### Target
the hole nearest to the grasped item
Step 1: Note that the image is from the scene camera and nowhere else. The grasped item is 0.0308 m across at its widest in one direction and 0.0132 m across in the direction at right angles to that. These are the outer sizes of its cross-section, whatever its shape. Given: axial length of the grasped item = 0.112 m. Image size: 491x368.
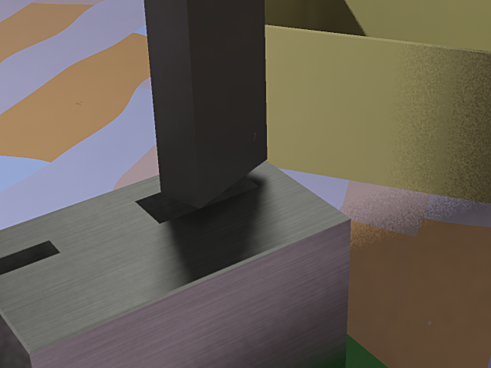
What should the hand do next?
Roll the grasped item 20 deg clockwise, as seen from its rear end. Move the grasped item 5.3 mm left and 3.5 mm toward the camera. Then slide it straight in.
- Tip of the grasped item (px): [215, 176]
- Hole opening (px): [197, 193]
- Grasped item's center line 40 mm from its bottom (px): [208, 39]
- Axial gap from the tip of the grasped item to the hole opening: 3.2 mm
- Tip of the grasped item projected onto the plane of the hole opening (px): [216, 186]
